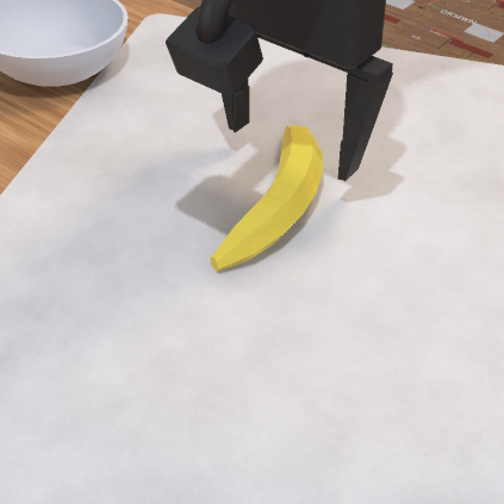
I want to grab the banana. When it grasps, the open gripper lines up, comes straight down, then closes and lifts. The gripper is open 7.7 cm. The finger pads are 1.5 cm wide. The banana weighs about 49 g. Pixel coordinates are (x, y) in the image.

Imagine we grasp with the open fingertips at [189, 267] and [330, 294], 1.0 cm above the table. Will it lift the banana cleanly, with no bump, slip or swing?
No.
